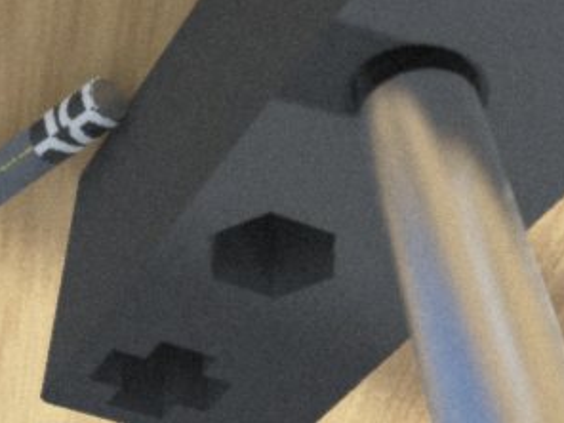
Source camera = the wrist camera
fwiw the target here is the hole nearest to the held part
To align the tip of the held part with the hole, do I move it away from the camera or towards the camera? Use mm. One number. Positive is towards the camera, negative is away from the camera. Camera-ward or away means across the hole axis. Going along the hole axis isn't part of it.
-1
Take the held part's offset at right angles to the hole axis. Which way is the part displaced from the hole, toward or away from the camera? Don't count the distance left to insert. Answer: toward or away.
toward
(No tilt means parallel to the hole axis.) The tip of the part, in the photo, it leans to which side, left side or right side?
left
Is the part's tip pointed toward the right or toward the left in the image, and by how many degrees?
Toward the left, 8°
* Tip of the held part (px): (415, 103)
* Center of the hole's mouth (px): (415, 96)
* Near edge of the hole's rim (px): (410, 49)
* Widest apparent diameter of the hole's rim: 131 px
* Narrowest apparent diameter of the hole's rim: 90 px
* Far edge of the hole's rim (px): (420, 139)
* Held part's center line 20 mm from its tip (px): (448, 214)
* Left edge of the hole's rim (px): (350, 103)
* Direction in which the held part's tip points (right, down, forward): [-0.14, -0.64, 0.76]
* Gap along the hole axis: 3 mm
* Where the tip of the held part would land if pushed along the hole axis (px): (414, 90)
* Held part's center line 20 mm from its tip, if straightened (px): (428, 215)
